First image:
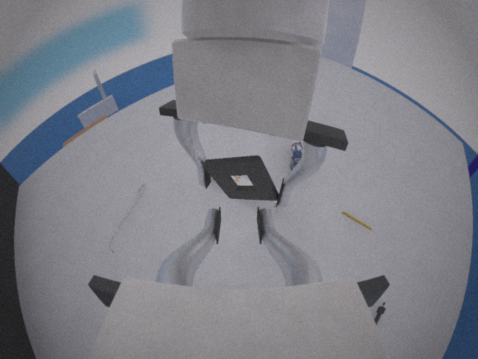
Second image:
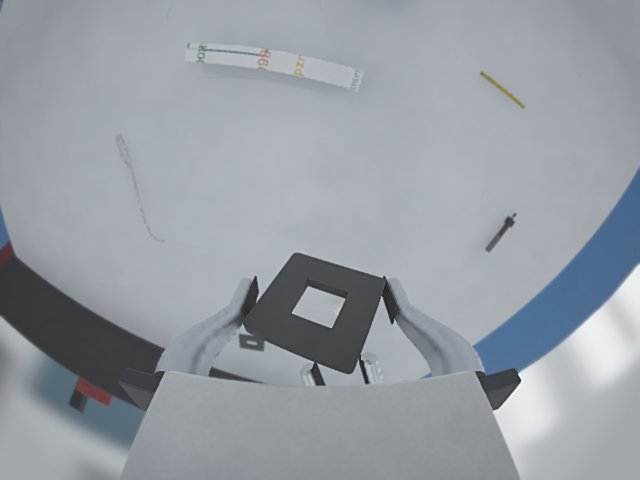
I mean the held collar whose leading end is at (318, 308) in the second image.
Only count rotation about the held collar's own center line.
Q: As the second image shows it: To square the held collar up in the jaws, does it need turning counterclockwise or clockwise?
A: counterclockwise
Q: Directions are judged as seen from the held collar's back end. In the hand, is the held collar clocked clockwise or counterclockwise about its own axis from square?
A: clockwise
